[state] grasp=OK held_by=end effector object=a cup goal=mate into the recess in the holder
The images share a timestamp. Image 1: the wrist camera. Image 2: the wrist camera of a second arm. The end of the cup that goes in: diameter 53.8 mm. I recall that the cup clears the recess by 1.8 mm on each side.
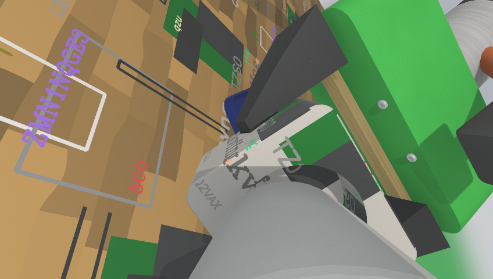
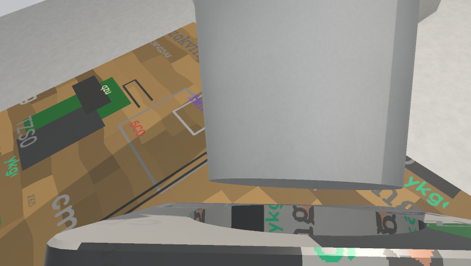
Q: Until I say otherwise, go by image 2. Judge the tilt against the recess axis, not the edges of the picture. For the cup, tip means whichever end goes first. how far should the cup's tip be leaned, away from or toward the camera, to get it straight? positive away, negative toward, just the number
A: +3°
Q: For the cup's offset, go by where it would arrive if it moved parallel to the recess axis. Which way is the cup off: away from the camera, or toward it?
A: away
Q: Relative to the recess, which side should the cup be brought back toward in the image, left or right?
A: Left
